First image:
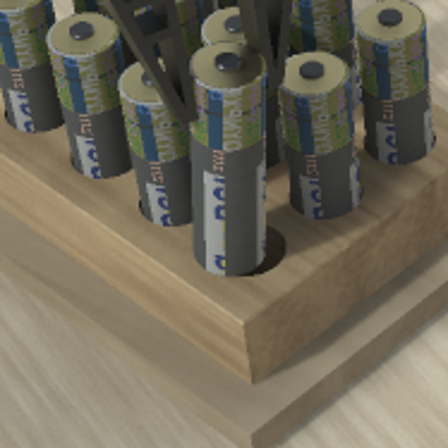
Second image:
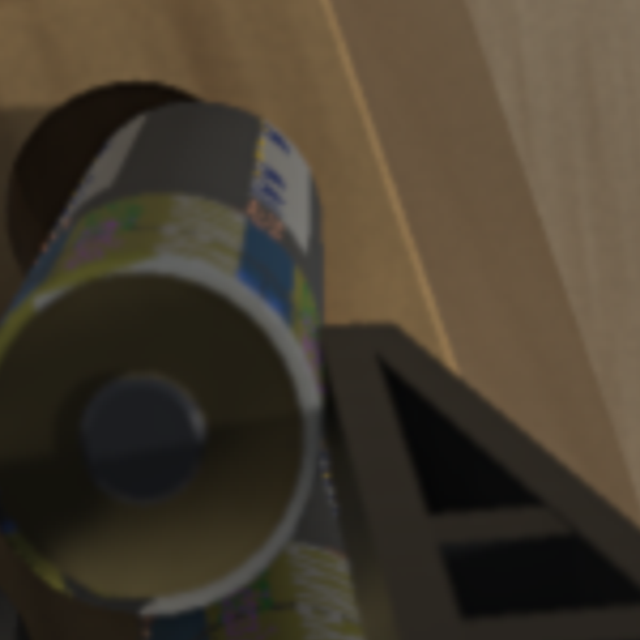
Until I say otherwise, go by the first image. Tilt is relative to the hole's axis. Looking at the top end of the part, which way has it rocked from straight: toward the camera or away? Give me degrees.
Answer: Toward the camera, 2°
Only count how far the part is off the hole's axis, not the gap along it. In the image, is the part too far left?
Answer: Yes
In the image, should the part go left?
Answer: No
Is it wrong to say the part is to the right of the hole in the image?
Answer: Yes
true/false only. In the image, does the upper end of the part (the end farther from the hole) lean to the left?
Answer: false
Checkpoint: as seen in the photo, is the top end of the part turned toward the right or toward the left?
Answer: right
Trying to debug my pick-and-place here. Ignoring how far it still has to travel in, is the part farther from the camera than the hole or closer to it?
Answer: Closer
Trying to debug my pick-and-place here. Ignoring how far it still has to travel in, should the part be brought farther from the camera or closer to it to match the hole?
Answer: Farther
